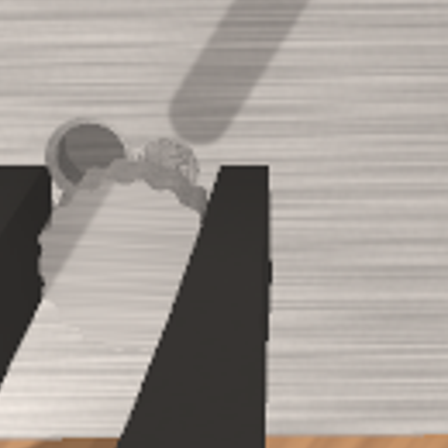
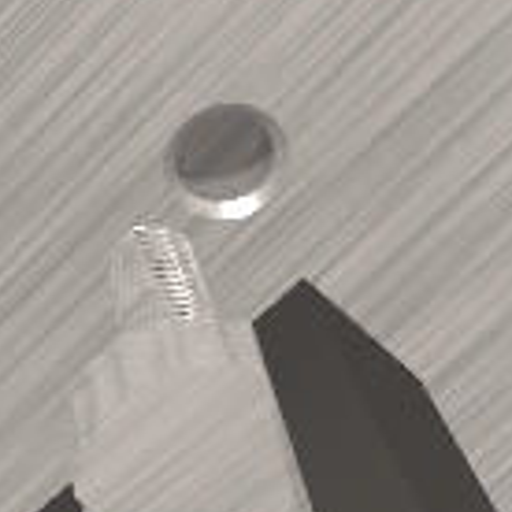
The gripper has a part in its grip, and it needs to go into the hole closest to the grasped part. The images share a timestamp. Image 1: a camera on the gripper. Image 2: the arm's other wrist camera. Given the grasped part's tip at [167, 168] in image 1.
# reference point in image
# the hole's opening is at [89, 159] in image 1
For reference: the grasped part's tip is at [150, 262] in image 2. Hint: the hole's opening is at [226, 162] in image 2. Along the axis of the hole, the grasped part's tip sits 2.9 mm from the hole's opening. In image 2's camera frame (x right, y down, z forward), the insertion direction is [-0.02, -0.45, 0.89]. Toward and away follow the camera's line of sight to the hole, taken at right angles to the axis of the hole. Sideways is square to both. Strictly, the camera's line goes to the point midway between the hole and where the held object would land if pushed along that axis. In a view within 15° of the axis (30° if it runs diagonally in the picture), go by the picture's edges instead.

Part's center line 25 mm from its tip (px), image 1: [129, 265]
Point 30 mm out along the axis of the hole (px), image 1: [15, 276]
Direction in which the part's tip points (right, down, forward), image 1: [-0.01, -0.33, 0.95]
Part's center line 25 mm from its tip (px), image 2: [205, 474]
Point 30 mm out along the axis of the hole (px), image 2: [327, 391]
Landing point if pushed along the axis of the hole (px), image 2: [144, 243]
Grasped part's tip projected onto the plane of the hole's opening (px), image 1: [172, 158]

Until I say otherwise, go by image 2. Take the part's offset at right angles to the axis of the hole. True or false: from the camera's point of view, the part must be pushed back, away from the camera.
False

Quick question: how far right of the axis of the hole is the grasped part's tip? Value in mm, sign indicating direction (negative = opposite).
-6.9
